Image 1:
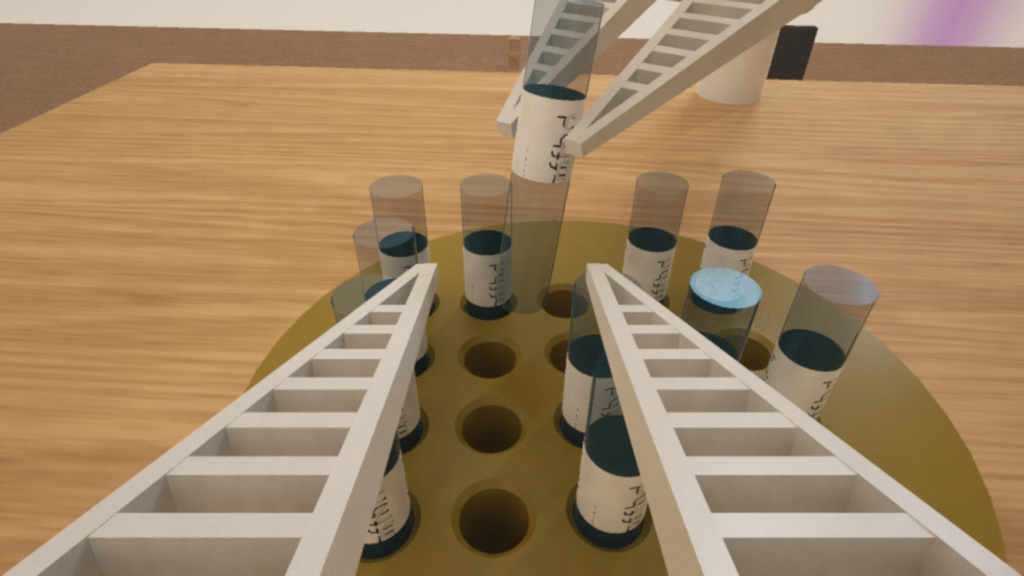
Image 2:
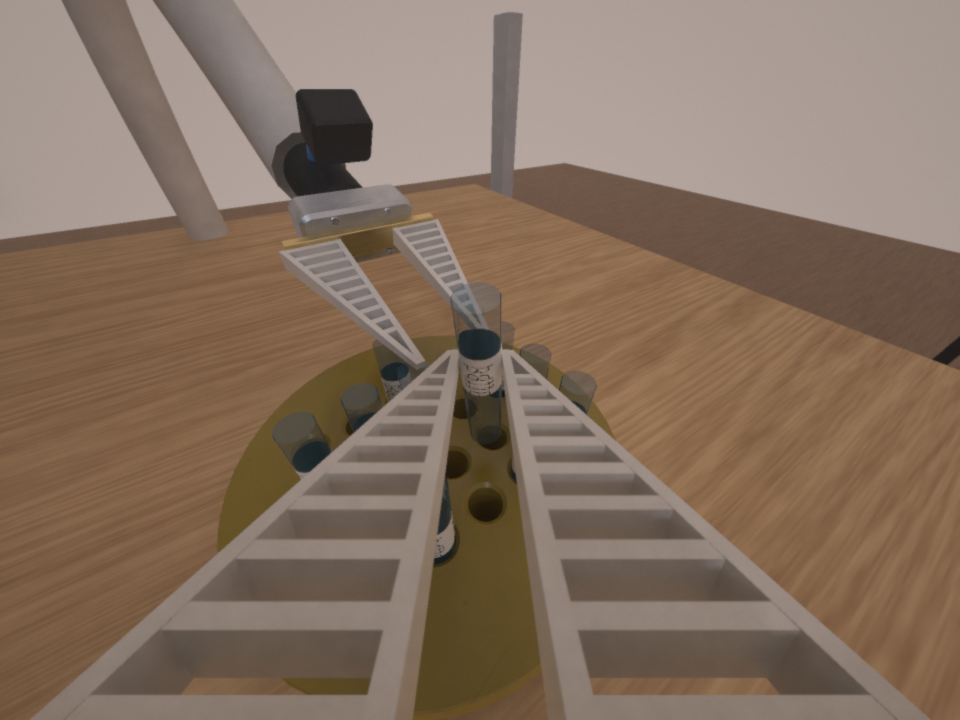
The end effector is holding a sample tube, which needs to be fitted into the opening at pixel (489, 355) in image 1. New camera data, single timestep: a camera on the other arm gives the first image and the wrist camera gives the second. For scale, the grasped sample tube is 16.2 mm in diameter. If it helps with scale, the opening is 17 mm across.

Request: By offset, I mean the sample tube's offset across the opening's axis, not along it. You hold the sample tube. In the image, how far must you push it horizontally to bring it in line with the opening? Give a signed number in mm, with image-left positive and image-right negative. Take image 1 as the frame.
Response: +9.5 mm

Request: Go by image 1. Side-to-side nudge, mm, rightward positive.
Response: -9.5 mm

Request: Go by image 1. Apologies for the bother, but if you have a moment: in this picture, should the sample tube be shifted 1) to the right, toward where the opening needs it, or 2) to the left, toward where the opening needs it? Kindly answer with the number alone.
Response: 2

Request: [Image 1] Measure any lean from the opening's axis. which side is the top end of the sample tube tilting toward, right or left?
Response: right

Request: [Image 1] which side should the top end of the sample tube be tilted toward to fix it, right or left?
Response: left

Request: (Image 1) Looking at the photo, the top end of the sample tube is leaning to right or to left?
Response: right

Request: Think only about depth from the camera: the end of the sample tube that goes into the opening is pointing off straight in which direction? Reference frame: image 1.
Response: Toward the camera

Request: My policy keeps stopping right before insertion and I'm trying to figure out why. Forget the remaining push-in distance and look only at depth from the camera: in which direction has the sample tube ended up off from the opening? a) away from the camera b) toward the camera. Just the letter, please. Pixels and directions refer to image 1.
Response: a

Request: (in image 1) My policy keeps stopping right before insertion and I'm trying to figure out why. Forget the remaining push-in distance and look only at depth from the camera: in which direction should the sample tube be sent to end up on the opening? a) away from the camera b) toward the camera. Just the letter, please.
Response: b

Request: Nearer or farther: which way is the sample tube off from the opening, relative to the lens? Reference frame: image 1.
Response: Farther
